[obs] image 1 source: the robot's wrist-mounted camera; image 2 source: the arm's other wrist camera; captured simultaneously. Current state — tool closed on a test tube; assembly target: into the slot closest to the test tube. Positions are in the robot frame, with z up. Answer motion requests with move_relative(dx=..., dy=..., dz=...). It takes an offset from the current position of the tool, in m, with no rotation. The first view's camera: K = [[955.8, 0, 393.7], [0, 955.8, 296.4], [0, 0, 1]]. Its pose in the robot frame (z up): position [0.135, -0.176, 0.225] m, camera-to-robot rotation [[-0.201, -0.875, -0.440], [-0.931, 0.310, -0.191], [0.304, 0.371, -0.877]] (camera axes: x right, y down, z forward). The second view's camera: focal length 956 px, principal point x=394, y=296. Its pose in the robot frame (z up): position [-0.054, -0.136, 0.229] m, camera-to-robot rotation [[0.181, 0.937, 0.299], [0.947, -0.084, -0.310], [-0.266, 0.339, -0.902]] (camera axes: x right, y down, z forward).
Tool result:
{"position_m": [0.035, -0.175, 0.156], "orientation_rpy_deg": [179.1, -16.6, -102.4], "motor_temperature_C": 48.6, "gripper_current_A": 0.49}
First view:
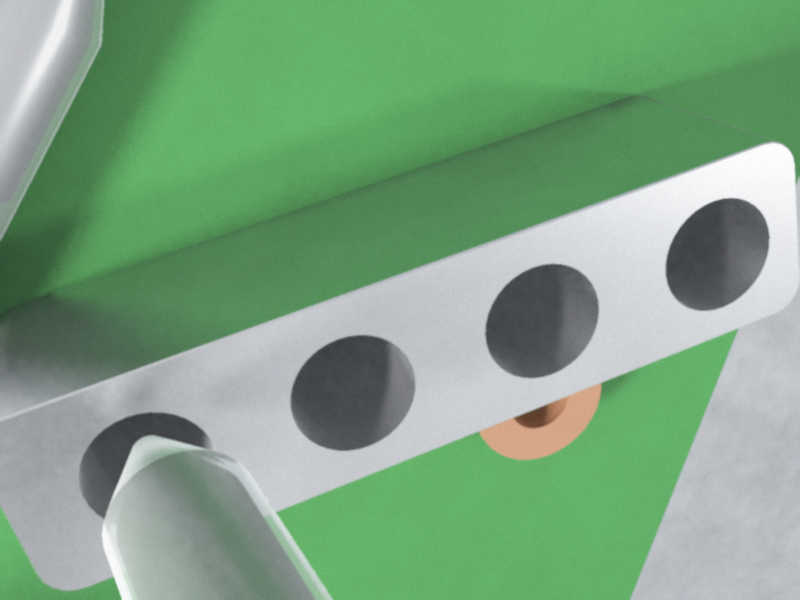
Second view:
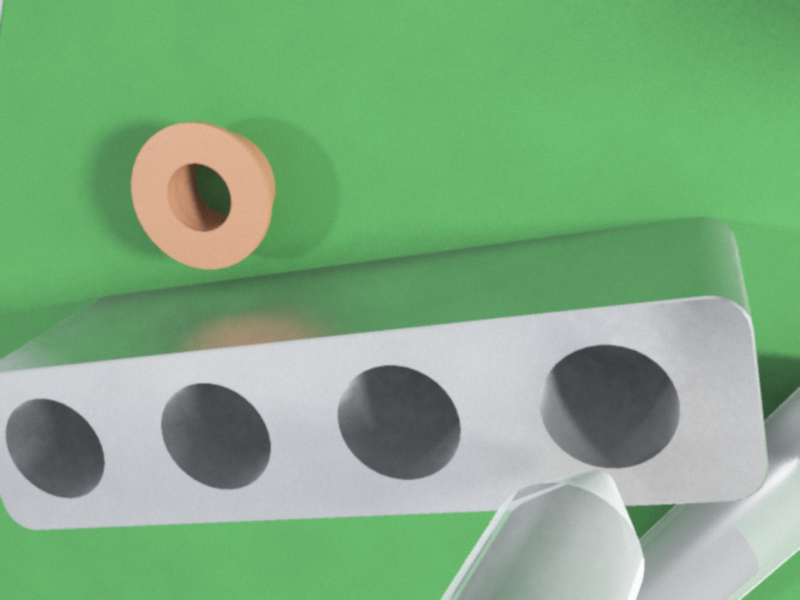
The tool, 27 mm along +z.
move_relative(dx=0.000, dy=0.000, dz=0.027)
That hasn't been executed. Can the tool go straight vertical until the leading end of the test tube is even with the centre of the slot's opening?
move_relative(dx=0.000, dy=0.000, dz=-0.011)
